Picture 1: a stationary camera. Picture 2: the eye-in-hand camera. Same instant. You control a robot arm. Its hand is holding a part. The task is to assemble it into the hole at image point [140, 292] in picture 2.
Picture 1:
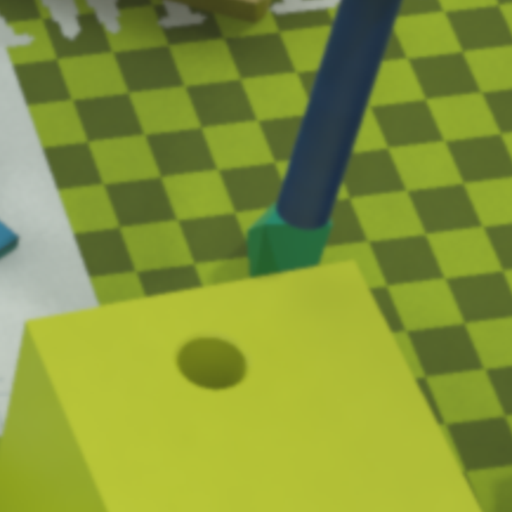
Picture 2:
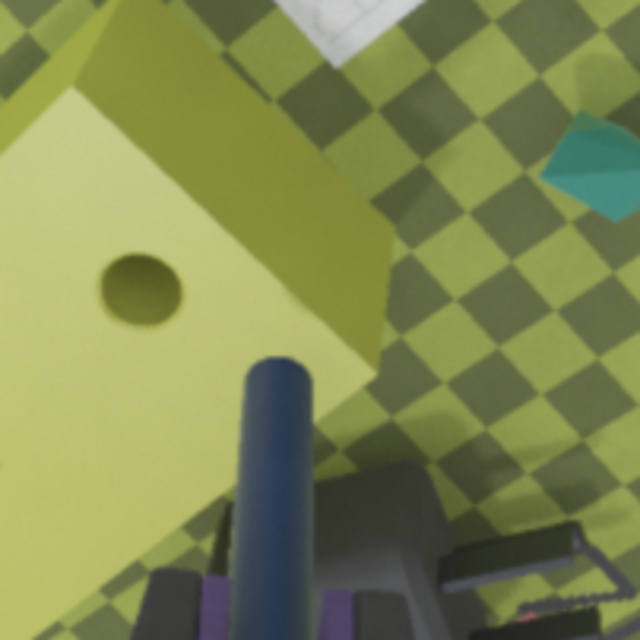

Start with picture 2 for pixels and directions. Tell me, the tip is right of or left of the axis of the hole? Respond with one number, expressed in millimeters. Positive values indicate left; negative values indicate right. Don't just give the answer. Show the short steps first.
Tip at (278, 386), hole at (140, 292)
Gap along the axis ≈ 14.5 mm
Pushed straight in, it lands at (292, 319)
Its miss has a component of 153.3 px right
Scale that way ≈ 9.07 px/mm
Offset = 153.3 / 9.07 = 16.9 mm
Answer: -16.9

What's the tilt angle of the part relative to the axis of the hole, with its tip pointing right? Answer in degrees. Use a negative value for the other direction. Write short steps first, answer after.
Tip at (278, 386)
30 mm back along its center line: (271, 559)
If it were straight, that would be at (242, 556)
The difference has a component of 28.8 px right
At about 11.32 px/mm, that's 28.8 / 11.32 = 2.5 mm
Its rear end leans asin(2.5 / 30) = 5° that way, so its tip points left
Answer: -5
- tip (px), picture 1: (303, 210)
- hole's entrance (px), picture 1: (212, 360)
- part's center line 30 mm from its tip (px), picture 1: (361, 30)
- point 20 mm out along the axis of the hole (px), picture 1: (240, 256)
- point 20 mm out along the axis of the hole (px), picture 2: (106, 383)
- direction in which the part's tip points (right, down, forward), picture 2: [0.11, -0.49, 0.86]
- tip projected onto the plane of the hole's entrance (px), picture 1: (281, 286)

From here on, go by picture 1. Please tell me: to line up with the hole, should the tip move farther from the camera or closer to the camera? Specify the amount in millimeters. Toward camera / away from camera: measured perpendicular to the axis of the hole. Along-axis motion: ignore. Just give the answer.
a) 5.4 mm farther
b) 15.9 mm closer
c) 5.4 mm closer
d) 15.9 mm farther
b

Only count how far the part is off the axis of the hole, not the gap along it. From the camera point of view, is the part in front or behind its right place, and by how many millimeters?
Behind, 15.9 mm
